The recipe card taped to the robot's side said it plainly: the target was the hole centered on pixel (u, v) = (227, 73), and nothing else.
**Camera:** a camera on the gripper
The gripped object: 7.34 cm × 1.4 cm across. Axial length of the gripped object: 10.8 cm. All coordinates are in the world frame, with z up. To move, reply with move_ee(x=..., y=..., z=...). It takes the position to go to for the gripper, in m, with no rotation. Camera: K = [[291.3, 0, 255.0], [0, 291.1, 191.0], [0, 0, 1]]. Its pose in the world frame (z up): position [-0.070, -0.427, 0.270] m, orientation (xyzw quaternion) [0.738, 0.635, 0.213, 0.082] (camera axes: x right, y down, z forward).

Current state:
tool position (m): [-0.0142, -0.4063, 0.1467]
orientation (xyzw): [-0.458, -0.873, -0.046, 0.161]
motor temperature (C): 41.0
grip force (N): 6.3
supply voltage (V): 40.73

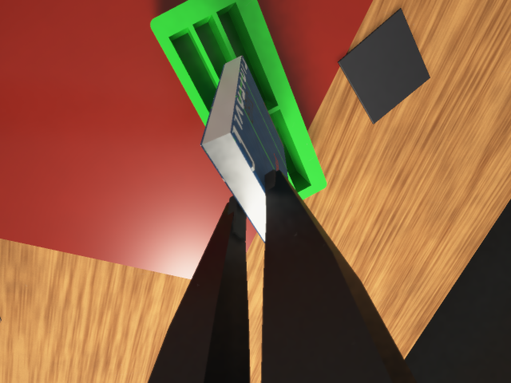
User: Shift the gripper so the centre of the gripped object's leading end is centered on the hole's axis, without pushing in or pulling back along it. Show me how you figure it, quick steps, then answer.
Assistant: Now at [-0.0142, -0.4063, 0.1467]
Move by [-0.0249, -0.0162, 0.0000]
x: -0.0142 - 0.0249 = -0.0391
y: -0.4063 - 0.0162 = -0.4225
z: 0.1467 + 0.0000 = 0.1467
Final answer: move_ee(x=-0.0391, y=-0.4225, z=0.1467)
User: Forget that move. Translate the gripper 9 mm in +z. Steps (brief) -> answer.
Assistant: Now at [-0.0142, -0.4063, 0.1467]
Move by [0.0000, 0.0000, 0.0090]
x: -0.0142 + 0.0000 = -0.0142
y: -0.4063 + 0.0000 = -0.4063
z: 0.1467 + 0.0090 = 0.1557
Final answer: move_ee(x=-0.0142, y=-0.4063, z=0.1557)
